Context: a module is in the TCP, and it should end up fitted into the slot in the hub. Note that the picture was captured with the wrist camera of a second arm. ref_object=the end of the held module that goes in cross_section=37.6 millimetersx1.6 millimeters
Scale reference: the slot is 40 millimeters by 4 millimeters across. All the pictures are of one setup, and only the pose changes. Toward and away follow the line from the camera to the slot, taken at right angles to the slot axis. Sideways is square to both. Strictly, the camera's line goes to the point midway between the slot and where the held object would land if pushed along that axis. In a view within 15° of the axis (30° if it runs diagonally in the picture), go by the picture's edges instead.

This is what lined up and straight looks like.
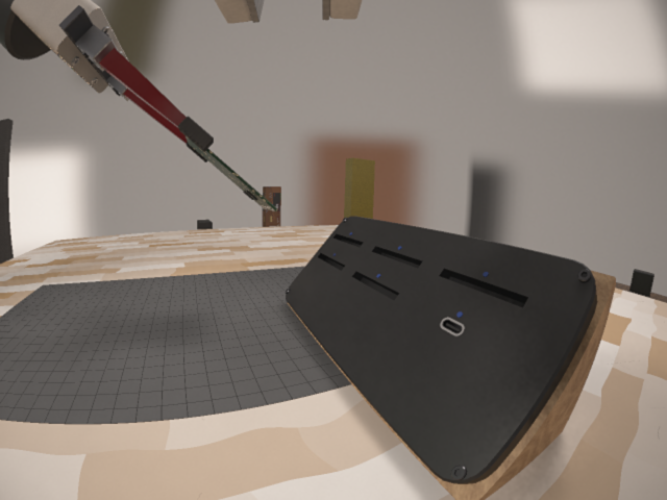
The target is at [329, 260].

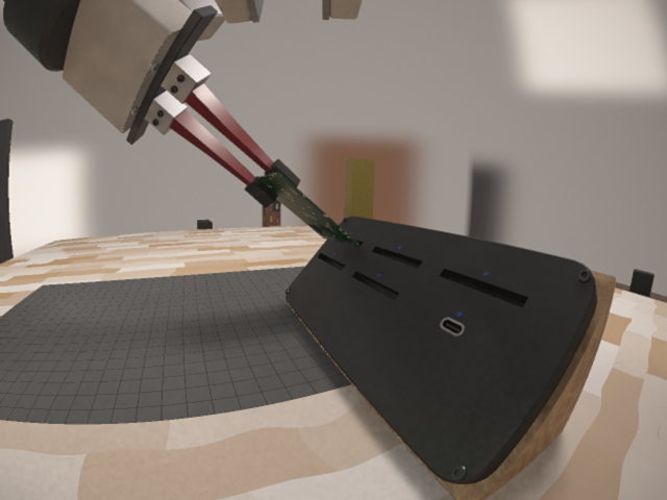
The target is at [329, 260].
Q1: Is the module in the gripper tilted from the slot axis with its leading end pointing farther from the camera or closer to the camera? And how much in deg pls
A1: Farther, 8.0°
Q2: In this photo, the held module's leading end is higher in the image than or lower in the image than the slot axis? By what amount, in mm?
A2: Higher, 13.6 mm
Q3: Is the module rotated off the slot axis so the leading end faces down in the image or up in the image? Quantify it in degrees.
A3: Up, 1.7°
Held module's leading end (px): [339, 241]
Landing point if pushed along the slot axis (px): [343, 243]
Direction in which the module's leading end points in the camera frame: [0.66, 0.53, 0.54]

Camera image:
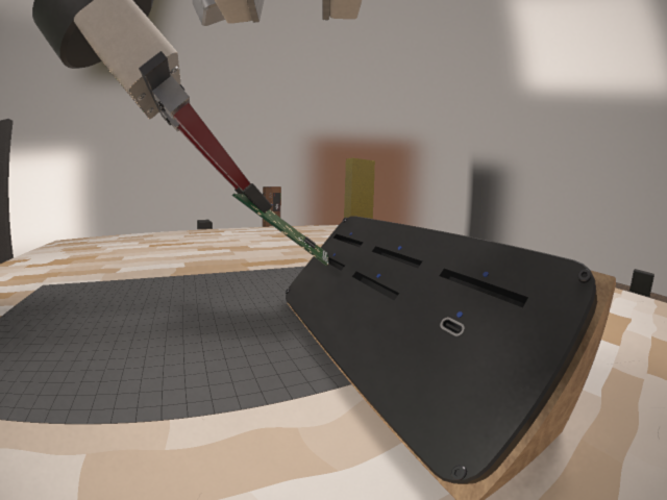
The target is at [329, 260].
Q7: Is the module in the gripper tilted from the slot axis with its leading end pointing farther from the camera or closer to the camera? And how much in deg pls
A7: Closer, 17.6°
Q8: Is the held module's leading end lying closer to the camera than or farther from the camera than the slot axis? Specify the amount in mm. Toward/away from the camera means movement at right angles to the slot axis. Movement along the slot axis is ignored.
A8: Closer, 8.9 mm
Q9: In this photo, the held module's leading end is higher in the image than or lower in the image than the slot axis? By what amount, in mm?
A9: Lower, 0.1 mm
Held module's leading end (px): [327, 258]
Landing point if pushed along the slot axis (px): [334, 265]
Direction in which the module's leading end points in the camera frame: [0.80, 0.59, 0.12]

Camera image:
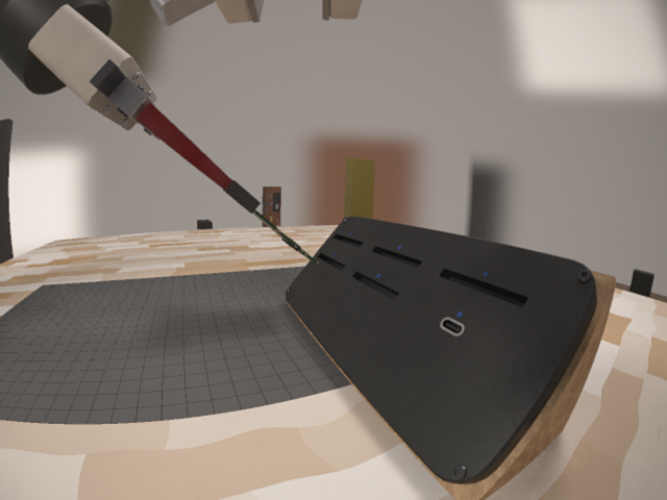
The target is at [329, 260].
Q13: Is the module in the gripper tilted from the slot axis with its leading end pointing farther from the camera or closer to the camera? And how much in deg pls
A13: Closer, 3.7°
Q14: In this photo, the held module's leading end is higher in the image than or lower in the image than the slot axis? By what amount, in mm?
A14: Lower, 7.1 mm
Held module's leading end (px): [308, 257]
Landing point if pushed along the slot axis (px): [323, 269]
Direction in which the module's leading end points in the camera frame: [0.71, 0.61, 0.36]

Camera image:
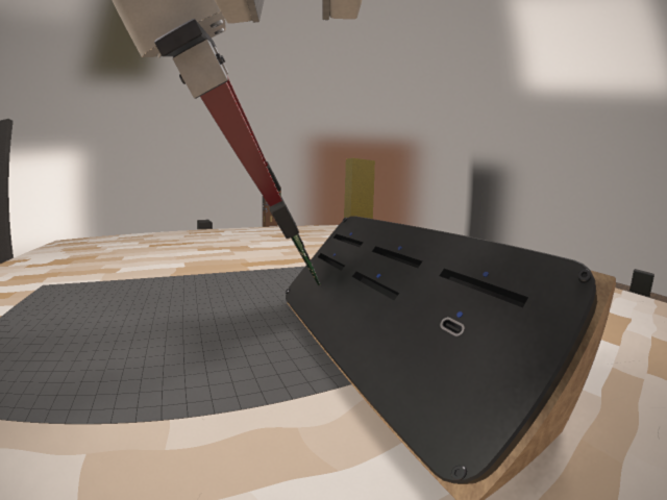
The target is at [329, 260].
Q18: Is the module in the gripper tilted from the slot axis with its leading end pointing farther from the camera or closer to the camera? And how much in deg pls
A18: Farther, 20.8°
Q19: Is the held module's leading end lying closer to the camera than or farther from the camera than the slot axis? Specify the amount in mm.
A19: Farther, 5.4 mm
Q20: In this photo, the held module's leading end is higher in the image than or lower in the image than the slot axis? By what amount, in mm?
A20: Lower, 10.1 mm
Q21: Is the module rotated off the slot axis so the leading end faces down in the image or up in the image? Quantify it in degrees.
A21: Down, 16.0°
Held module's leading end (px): [311, 265]
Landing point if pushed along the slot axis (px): [317, 270]
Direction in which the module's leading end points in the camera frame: [0.32, 0.66, 0.68]
